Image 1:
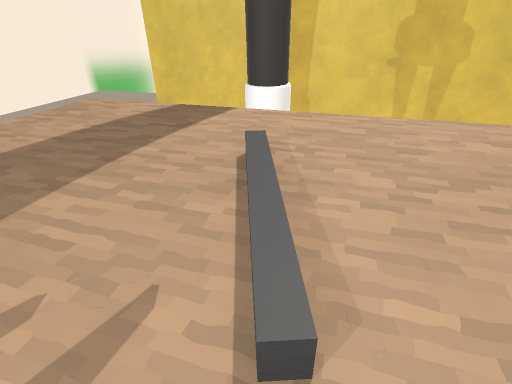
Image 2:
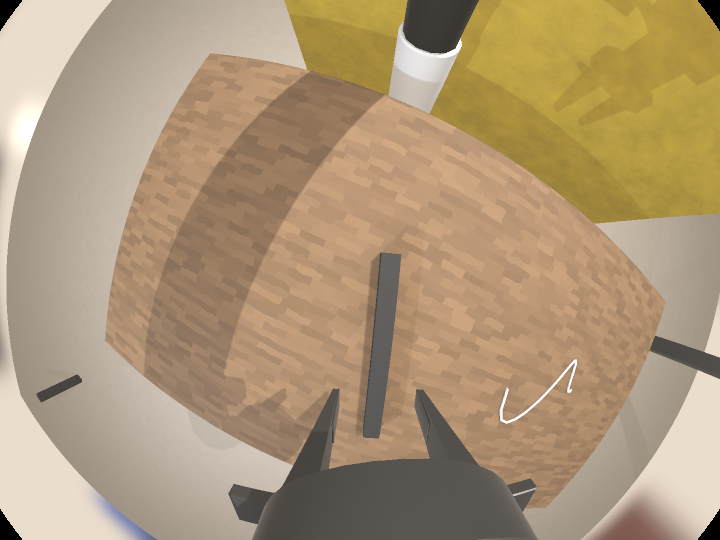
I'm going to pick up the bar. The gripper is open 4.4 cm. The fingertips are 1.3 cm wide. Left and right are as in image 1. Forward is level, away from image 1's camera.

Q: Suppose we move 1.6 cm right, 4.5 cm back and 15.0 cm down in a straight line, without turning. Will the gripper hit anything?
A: No
